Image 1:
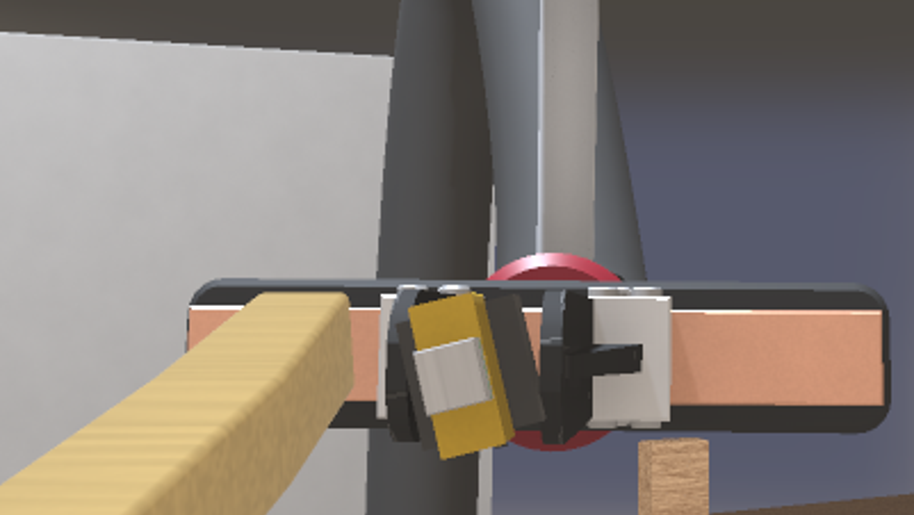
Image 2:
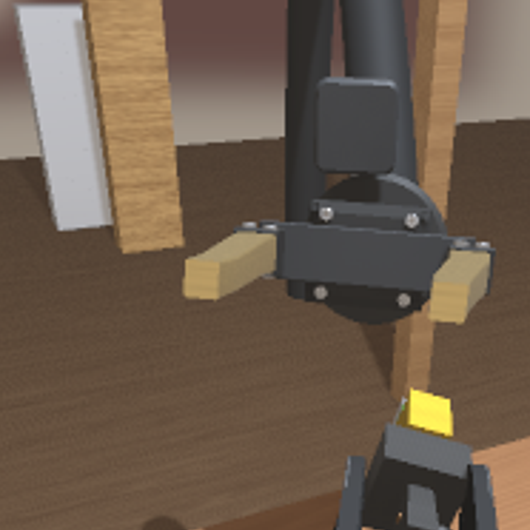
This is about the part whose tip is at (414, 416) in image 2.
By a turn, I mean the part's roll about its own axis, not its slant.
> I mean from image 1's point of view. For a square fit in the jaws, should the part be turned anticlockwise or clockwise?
Clockwise

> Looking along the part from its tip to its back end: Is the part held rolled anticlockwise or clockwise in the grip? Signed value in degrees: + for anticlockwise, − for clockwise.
14
